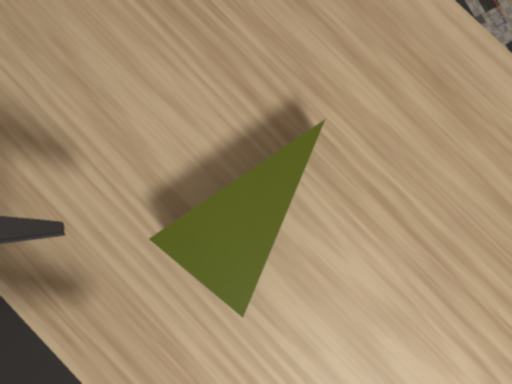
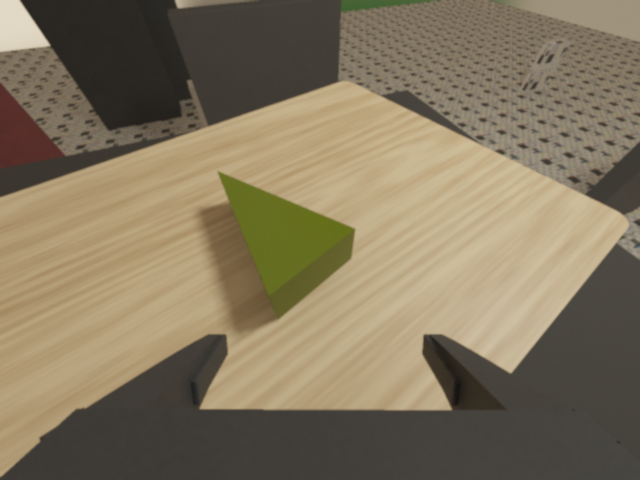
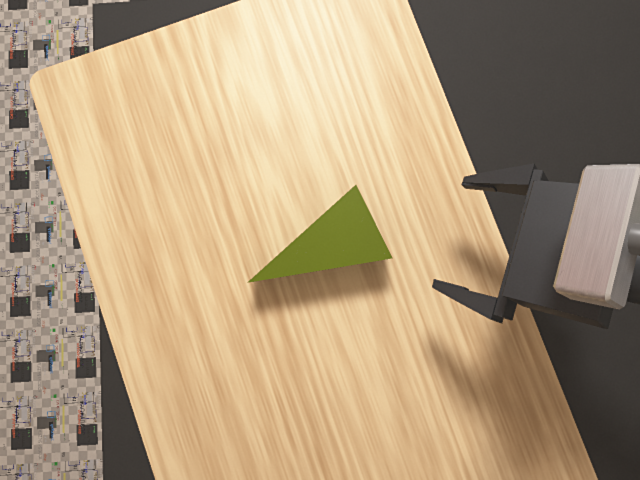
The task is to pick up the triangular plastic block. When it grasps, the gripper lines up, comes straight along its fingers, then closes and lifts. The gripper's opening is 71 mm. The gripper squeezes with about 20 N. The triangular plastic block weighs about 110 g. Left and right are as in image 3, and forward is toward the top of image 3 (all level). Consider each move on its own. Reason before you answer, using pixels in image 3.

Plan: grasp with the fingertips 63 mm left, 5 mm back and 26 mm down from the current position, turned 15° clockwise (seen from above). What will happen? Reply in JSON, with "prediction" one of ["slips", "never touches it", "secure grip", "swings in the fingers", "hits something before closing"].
Open fingertips: (336, 280) and (383, 204)
Their height above the table: 30 mm
Way in: clear.
The fingers overlap it by 9 mm from their tips.
They meet a corner or a slope.
That's too steep for friction to hold.
Answer: {"prediction": "slips"}

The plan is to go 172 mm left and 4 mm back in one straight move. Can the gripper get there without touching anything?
Path of the gripper's tip: (449, 232) to (213, 238)
Height above the table: 56 mm to 56 mm
Nothing is in the way.
Answer: Yes.
